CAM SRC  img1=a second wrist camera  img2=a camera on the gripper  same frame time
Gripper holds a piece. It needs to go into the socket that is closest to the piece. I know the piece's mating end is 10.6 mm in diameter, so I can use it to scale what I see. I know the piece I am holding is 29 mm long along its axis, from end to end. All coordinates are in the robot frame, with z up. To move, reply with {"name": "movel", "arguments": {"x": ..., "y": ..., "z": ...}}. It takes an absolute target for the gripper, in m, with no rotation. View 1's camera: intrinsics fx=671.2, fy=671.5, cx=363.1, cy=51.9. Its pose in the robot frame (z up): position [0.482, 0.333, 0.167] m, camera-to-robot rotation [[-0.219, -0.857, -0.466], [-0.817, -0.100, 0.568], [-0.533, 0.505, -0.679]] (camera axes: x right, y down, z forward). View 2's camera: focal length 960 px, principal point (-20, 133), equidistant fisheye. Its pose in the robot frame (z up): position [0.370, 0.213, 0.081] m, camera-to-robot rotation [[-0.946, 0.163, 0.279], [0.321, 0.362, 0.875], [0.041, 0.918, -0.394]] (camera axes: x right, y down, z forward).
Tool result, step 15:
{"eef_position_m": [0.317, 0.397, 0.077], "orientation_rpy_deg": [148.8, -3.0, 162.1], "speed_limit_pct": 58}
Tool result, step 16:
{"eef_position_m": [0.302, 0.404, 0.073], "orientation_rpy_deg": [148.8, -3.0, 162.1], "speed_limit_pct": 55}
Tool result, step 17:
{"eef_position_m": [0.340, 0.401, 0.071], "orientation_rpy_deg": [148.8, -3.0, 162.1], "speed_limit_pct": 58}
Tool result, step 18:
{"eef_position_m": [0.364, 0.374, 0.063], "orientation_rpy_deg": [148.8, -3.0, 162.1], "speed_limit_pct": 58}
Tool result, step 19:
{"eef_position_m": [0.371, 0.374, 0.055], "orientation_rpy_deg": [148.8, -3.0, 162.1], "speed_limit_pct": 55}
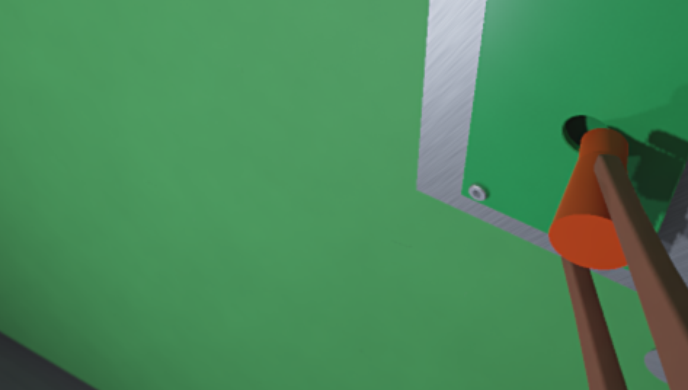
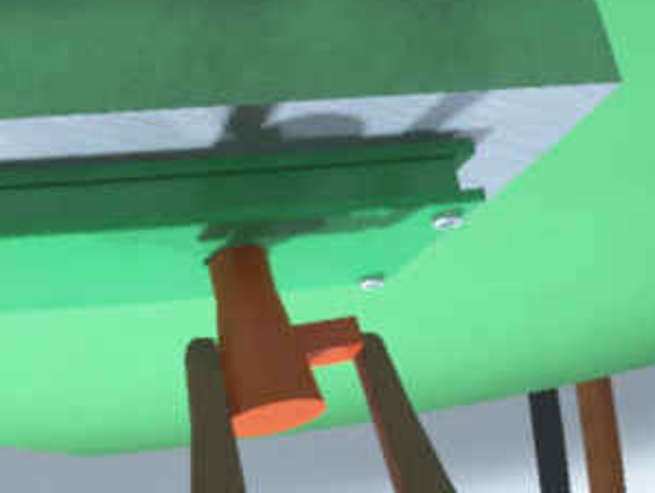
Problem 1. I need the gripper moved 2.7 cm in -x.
{"name": "movel", "arguments": {"x": 0.344, "y": 0.374, "z": 0.055}}
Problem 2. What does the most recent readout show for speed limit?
55%
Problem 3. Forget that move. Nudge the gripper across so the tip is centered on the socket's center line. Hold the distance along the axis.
{"name": "movel", "arguments": {"x": 0.371, "y": 0.378, "z": 0.055}}
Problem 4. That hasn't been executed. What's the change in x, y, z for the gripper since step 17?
[0.031, -0.027, -0.016]
